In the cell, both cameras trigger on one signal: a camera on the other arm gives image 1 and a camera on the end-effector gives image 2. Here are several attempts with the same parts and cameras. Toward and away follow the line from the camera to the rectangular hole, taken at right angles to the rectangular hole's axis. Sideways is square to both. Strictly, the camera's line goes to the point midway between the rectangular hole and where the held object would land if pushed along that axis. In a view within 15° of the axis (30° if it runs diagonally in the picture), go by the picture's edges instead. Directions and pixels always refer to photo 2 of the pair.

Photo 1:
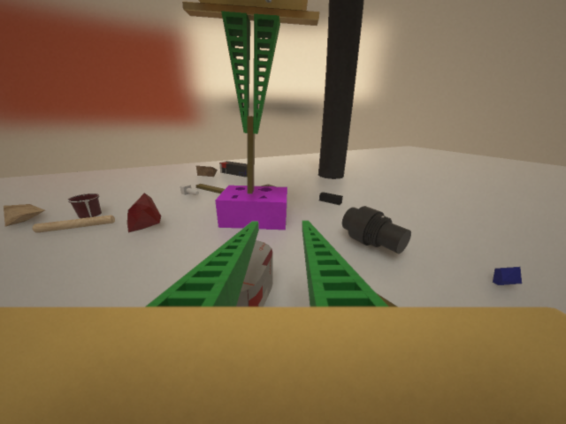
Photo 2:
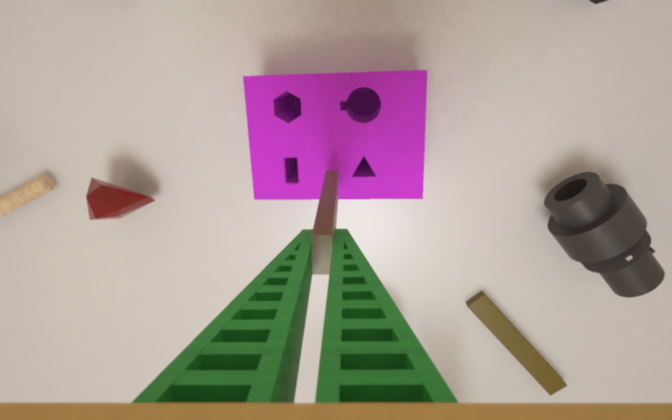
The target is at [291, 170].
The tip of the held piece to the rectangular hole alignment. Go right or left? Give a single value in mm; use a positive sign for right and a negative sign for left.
-20.6
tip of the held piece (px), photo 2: [332, 182]

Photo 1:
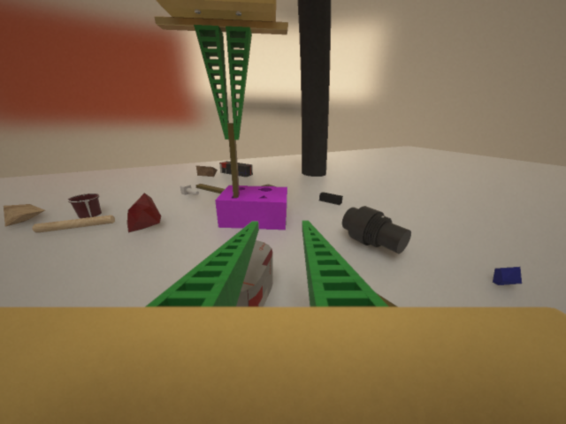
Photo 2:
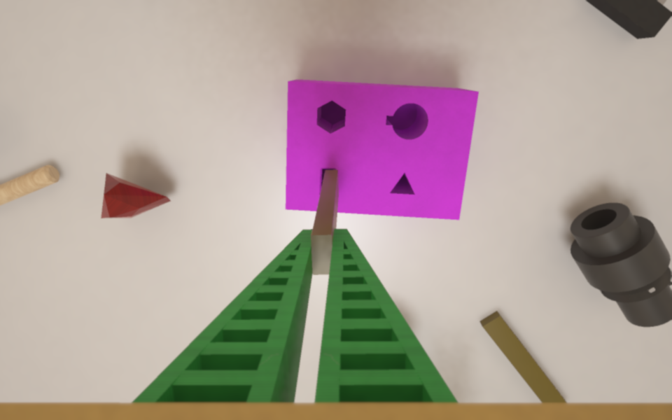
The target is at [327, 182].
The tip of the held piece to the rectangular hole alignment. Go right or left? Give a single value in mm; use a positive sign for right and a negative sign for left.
-2.0
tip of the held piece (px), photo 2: [332, 182]

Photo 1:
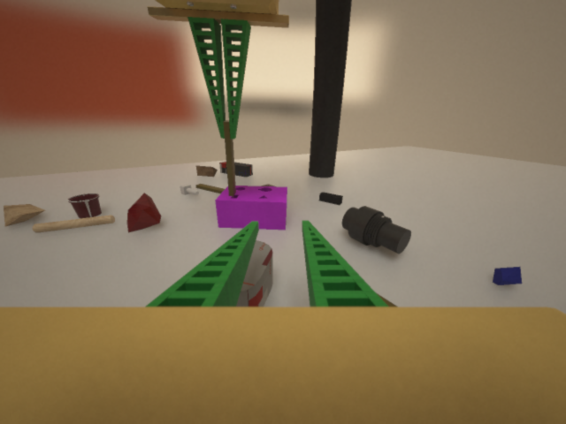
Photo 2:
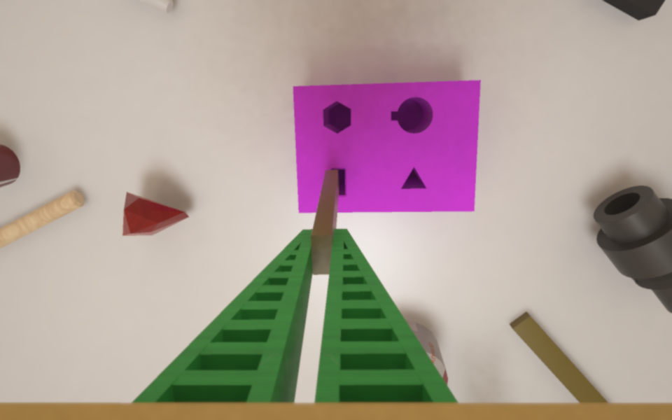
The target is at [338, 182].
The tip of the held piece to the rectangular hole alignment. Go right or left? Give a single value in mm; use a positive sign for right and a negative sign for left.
3.0
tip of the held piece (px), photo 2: [332, 182]

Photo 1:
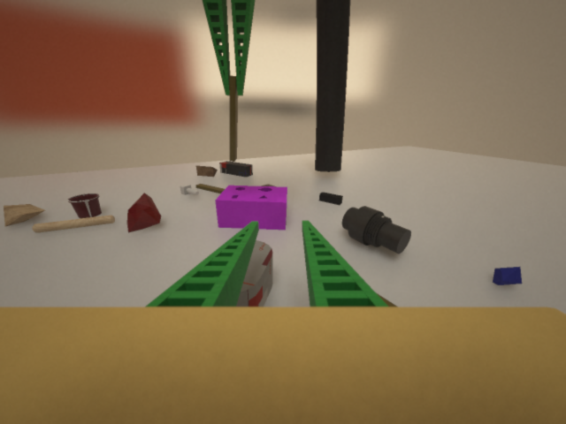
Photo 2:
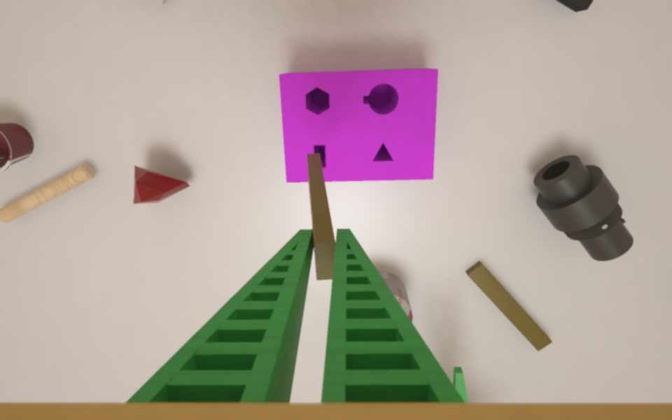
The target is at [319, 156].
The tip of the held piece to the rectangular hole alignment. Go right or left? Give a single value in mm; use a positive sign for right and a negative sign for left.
0.1
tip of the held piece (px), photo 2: [313, 166]

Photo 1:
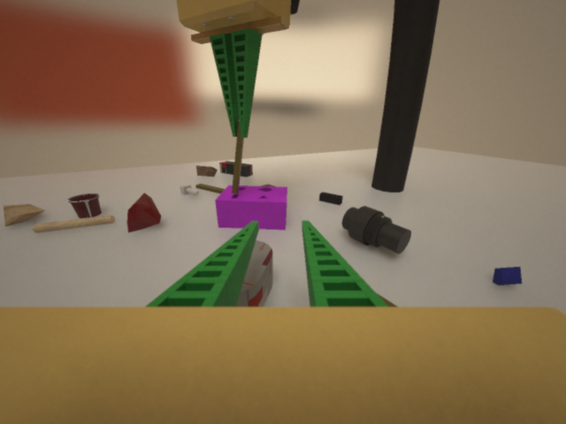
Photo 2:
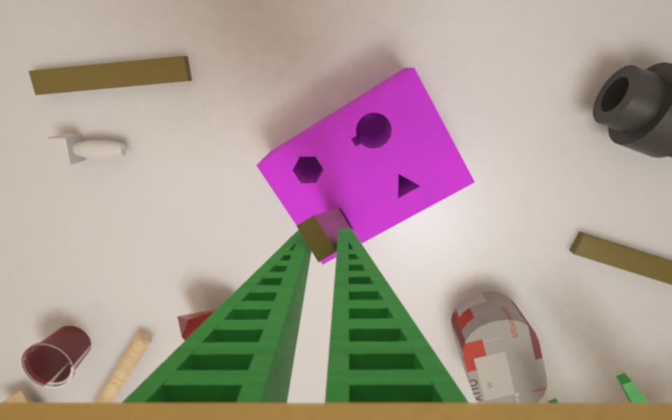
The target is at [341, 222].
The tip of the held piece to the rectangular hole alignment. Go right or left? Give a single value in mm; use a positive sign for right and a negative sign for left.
0.8
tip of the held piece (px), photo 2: [339, 222]

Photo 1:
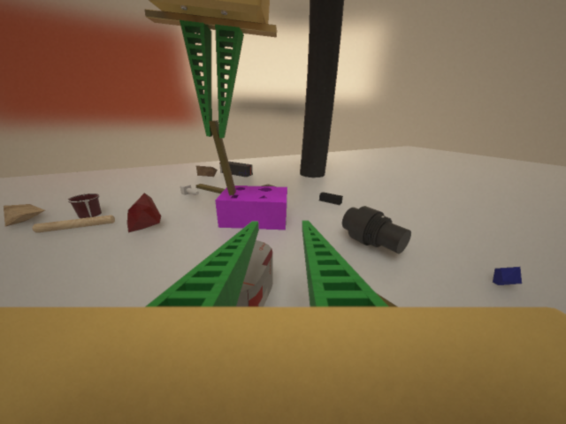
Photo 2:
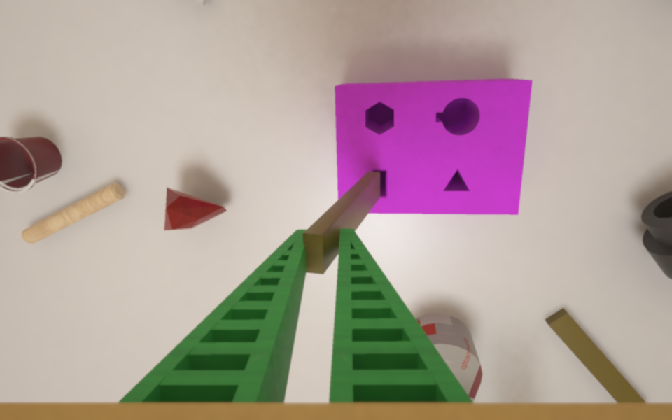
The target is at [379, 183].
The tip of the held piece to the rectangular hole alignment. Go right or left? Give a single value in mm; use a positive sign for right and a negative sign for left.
2.7
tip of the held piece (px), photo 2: [373, 184]
